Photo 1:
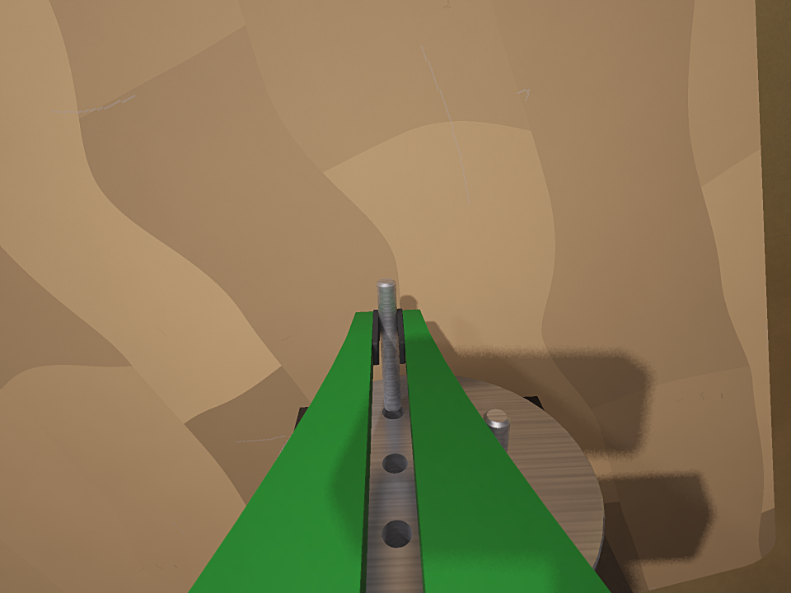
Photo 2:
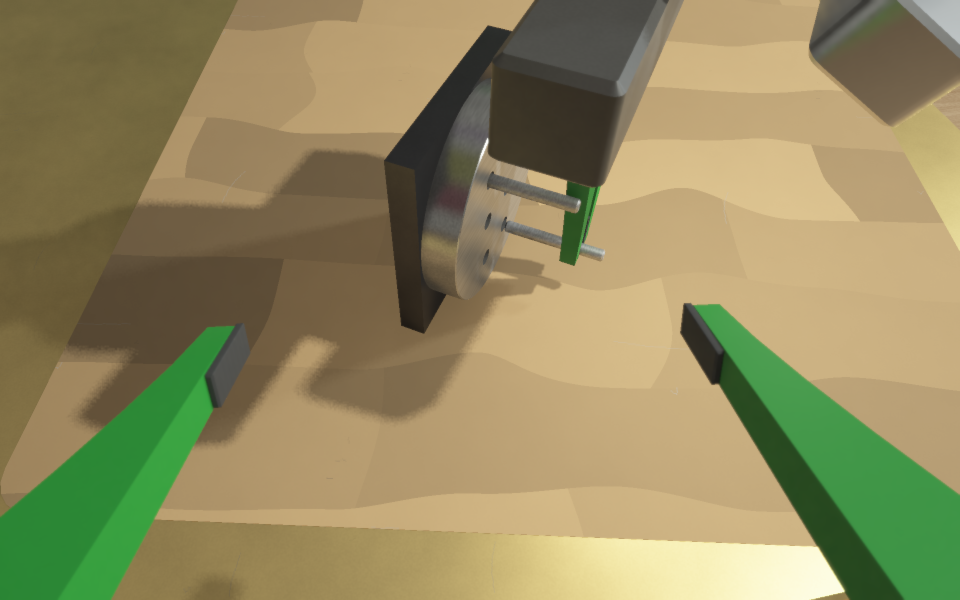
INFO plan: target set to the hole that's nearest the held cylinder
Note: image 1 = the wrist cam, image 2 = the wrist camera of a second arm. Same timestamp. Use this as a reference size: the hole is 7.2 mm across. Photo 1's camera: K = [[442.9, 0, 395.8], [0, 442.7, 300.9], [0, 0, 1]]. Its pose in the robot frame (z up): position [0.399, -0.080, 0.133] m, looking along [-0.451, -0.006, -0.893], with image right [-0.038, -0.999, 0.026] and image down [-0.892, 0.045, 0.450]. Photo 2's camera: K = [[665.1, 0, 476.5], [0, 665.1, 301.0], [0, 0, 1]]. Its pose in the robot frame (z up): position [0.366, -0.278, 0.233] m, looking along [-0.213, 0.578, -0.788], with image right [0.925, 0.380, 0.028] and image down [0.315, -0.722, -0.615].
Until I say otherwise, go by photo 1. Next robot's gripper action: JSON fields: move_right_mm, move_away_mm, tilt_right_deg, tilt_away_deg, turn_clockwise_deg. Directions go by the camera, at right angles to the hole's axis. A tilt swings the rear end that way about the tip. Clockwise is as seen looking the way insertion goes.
{"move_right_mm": 0.1, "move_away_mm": -0.7, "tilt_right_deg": 0, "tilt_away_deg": 0, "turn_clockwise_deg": 0}

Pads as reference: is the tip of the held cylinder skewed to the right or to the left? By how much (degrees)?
0°
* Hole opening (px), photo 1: (393, 411)
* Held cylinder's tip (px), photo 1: (392, 407)
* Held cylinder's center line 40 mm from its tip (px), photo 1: (386, 297)
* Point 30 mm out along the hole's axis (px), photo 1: (389, 331)
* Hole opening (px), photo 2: (503, 224)
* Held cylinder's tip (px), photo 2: (506, 225)
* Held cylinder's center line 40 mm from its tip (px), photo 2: (592, 252)
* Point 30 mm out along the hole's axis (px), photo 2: (568, 244)
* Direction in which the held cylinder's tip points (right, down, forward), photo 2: [-0.92, -0.32, 0.21]
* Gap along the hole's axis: 1.0 mm
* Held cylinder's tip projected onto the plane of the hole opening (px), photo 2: (503, 225)
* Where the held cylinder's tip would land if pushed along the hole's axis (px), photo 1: (393, 410)

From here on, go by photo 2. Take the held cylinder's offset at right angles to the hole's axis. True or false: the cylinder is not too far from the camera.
False

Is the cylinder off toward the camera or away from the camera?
away from the camera
